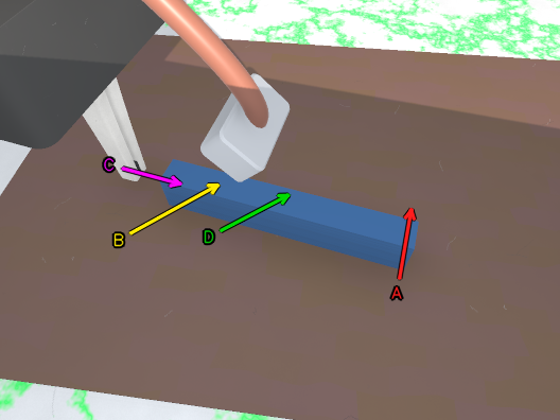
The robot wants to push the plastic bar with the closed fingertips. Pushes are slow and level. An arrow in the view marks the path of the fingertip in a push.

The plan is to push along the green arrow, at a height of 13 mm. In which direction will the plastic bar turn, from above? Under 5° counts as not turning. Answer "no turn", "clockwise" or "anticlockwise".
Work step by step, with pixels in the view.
The push goes from (221, 230) to (287, 195).
In the view, it goes mostly right.
The center of mass is at (283, 212).
The push's line passes above the center of mass.
Pushing right, above the center of mass, turns it clockwise.
Answer: clockwise
